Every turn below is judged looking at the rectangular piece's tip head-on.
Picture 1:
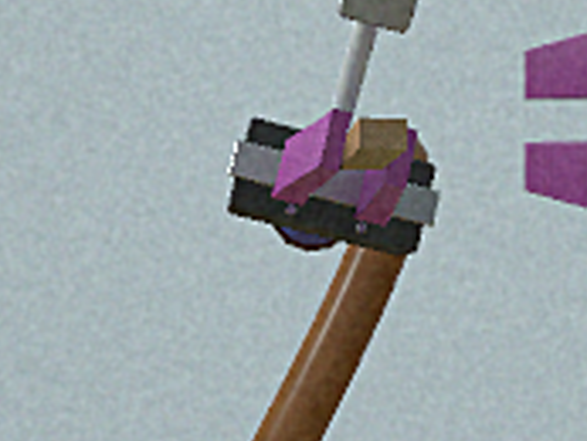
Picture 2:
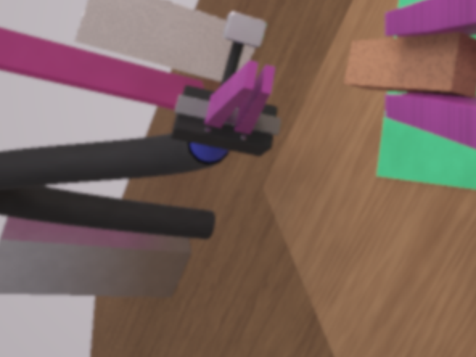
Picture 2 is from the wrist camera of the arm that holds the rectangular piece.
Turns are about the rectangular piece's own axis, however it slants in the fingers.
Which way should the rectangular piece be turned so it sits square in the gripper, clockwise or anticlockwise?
clockwise
